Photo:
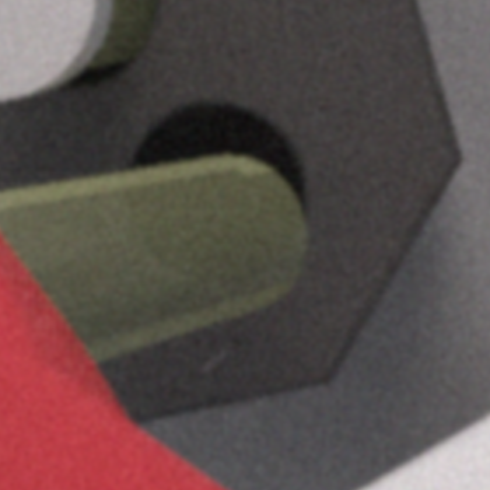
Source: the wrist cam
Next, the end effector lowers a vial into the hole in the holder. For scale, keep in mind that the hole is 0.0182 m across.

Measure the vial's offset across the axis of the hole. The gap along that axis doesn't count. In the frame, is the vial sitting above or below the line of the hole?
Below

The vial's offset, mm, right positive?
3 mm

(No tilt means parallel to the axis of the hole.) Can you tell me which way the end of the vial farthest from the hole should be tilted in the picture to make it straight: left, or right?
Right

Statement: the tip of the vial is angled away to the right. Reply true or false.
true

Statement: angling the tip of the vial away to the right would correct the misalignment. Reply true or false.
false
